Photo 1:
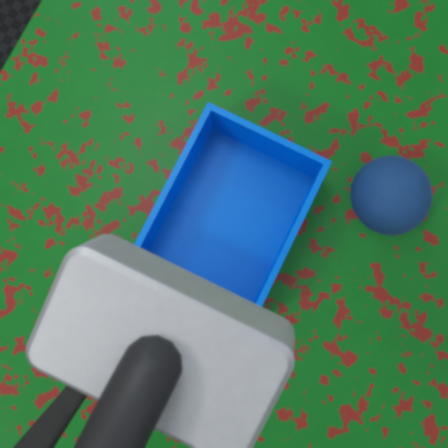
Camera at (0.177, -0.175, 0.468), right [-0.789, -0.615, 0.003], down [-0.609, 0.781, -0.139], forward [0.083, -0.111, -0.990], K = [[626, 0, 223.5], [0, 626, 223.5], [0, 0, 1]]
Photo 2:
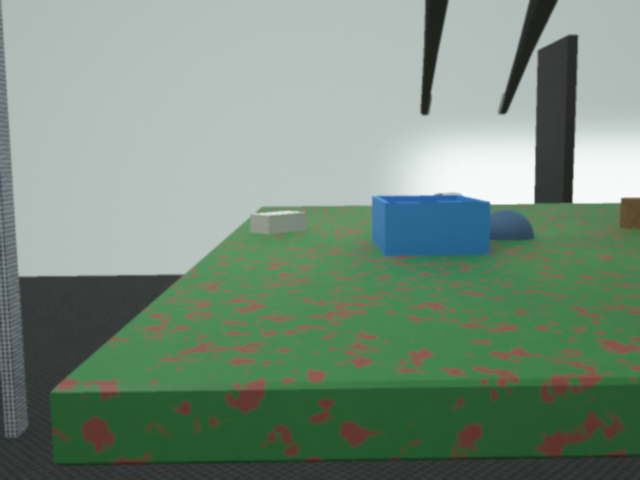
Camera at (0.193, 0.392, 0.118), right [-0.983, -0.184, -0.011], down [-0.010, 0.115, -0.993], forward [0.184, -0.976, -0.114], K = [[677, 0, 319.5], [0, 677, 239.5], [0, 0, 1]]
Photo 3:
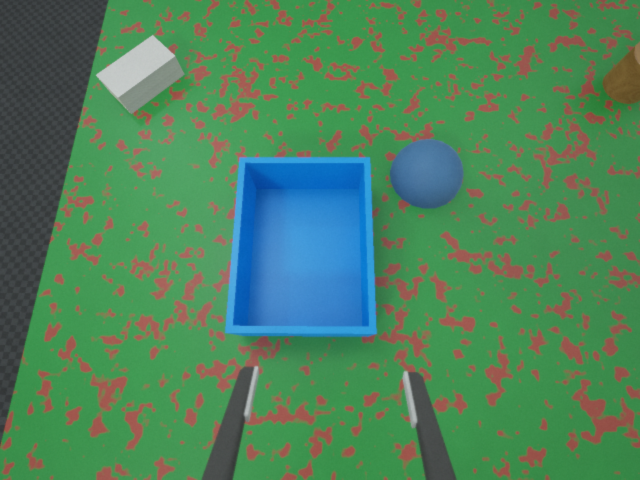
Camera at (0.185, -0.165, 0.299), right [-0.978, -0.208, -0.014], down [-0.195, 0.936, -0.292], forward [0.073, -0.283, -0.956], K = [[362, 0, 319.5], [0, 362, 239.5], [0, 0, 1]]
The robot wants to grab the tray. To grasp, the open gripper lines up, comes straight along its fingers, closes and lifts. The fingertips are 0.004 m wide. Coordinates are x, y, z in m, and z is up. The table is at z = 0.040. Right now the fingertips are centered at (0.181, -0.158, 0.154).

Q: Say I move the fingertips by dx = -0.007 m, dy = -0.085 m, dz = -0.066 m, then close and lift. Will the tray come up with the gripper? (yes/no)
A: no
